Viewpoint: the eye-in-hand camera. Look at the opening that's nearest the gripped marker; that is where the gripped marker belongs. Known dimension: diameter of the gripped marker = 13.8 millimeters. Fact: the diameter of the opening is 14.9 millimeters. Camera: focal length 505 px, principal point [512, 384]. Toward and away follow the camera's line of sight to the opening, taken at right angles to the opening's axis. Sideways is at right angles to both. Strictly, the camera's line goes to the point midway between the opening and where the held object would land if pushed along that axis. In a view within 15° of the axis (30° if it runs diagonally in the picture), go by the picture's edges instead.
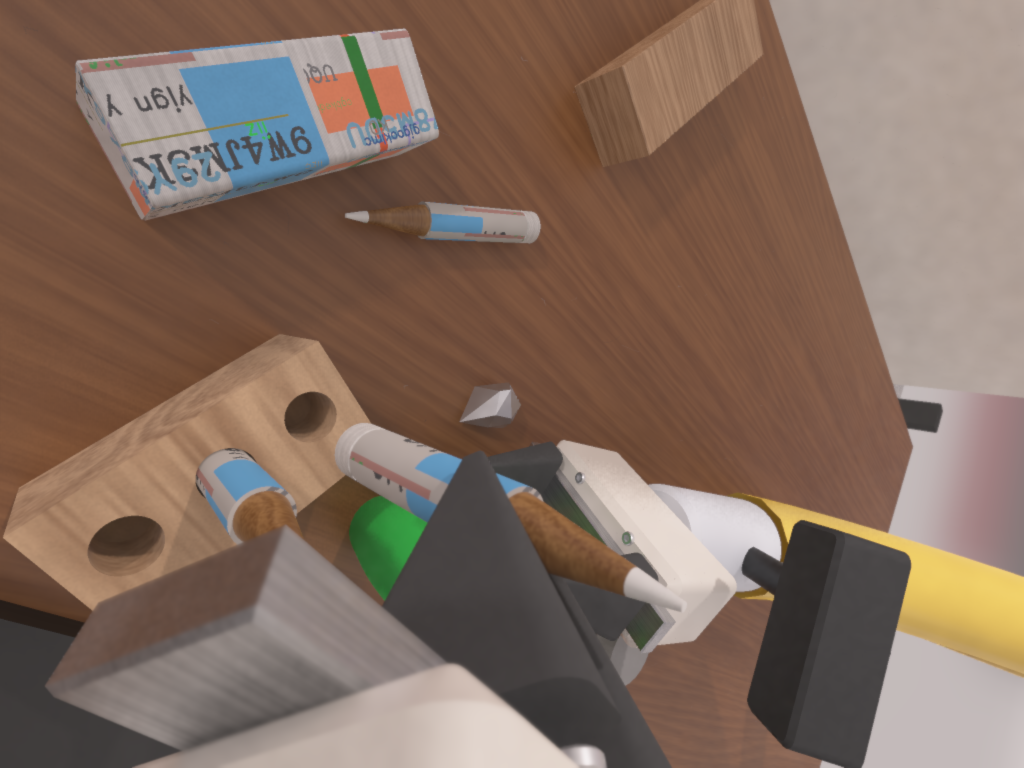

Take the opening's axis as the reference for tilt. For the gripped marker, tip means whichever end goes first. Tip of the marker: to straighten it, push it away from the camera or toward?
Away
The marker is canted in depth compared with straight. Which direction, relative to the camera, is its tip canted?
Toward the camera
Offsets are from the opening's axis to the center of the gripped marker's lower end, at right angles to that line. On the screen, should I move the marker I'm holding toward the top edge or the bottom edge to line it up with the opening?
top
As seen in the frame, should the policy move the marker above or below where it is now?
Above
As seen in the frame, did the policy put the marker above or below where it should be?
Below
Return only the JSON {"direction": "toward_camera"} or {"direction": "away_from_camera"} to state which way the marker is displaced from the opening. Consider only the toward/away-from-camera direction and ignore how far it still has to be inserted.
{"direction": "away_from_camera"}
